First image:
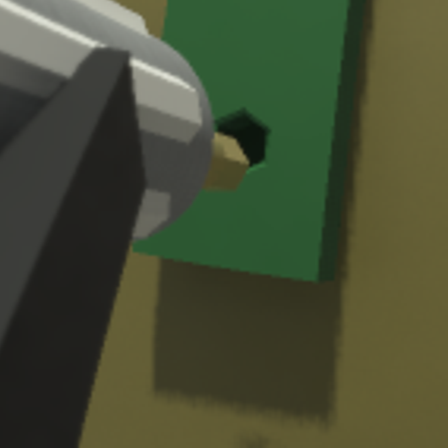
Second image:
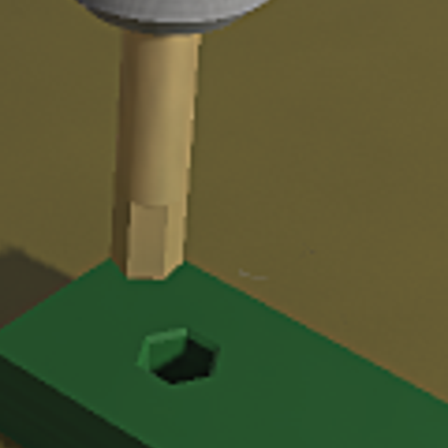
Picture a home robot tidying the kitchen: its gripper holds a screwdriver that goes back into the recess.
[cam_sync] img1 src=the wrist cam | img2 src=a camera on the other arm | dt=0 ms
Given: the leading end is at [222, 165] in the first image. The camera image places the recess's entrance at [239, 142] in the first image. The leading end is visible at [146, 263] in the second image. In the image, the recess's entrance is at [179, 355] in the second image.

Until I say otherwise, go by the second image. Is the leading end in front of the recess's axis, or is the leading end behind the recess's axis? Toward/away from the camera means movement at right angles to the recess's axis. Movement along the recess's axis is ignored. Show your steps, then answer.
The second image: leading end at [146, 263], recess at [179, 355]
The first image: leading end at [222, 165], recess at [239, 142]
Let g be the gap along the axis, d the offset away from the second image's camera, and s the offset to the right in the second image
s ≈ -4.0 mm
In the second image it looks 9.6 mm out along the axis: 0.76 g + 0.65 d + 0.01 s = 9.6
In the first image it looks 3.5 mm across the axis (down is positive): 0.78 d - 0.62 s = 3.5
Solving: g = 11.6 mm, d = 1.3 mm
Answer: Behind
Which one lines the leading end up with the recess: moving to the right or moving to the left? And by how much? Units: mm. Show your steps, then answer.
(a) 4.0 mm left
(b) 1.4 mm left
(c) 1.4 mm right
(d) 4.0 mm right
Leading end at [146, 263], recess at [179, 355]
Gap along the axis ≈ 11.6 mm
Pushed straight in, it lands at [143, 346]
Its miss has a component of 36.1 px to the left
Scale that way ≈ 9.08 px/mm
Offset = 36.1 / 9.08 = 4.0 mm
Answer: d
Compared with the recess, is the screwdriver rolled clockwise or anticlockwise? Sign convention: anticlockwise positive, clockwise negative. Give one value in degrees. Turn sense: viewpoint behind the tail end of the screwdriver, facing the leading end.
-21
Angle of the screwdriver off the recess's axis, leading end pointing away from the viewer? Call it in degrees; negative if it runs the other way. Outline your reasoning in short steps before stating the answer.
If it were straight, the screwdriver would be seen about 52° from end-on
It's seen about 54° from end-on
Its tail end leans 54 - 52 = 2° away from the viewer, so its leading end points toward the viewer
Answer: -2
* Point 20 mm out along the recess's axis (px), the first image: [195, 126]
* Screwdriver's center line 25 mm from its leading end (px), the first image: [149, 145]
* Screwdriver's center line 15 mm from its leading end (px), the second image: [153, 145]
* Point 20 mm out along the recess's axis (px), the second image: [186, 208]
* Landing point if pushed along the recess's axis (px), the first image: [246, 172]
